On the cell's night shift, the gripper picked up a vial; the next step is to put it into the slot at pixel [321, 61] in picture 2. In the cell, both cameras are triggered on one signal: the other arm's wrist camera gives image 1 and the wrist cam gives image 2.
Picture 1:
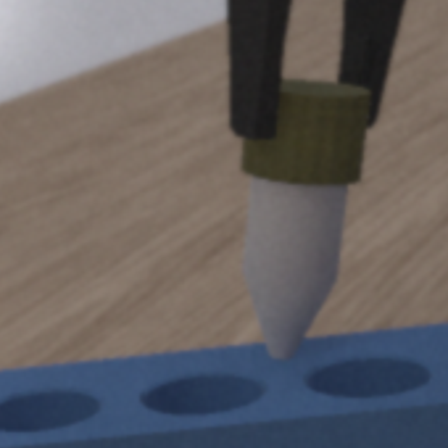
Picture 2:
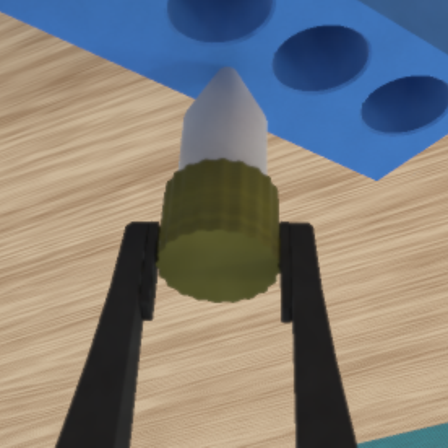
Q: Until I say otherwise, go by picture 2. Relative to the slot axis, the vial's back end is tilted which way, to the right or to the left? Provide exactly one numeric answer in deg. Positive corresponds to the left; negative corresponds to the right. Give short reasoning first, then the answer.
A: Tip at (227, 74)
30 mm back along its center line: (221, 202)
If it were straight, that would be at (248, 214)
The difference has a component of 23.2 px to the left
At about 6.27 px/mm, that's 23.2 / 6.27 = 3.7 mm
Its back end leans asin(3.7 / 30) = 7° that way, so its tip points to the right
Final answer: 7

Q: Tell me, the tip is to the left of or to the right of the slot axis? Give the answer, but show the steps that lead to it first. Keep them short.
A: Tip at (227, 74), slot at (321, 61)
Gap along the axis ≈ 0.5 mm
Pushed straight in, it lands at (227, 72)
Its miss has a component of 94.1 px to the left
Scale that way ≈ 5.42 px/mm
Offset = 94.1 / 5.42 = 17.4 mm
Final answer: Left

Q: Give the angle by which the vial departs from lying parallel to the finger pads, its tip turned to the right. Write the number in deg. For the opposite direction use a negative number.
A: 0

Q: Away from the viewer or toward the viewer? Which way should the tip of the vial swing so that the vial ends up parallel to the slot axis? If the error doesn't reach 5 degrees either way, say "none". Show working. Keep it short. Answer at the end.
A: Tip at (227, 74)
30 mm back along its center line: (221, 202)
If it were straight, that would be at (248, 214)
The difference has a component of 14.4 px toward the viewer
At about 3.43 px/mm, that's 14.4 / 3.43 = 4.2 mm
Its back end leans asin(4.2 / 30) = 8° that way, so its tip points away from the viewer
Final answer: Toward
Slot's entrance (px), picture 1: (203, 392)
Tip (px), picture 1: (281, 355)
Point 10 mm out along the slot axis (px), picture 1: (196, 328)
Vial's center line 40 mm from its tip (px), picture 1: (307, 102)
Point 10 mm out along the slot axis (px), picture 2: (331, 103)
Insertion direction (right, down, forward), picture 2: [-0.09, -0.73, 0.67]
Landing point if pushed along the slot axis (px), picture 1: (281, 358)

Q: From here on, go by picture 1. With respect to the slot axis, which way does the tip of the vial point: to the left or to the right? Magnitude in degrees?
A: Left, 11 degrees

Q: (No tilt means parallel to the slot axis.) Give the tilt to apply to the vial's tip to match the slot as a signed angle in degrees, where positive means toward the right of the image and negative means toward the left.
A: +11°
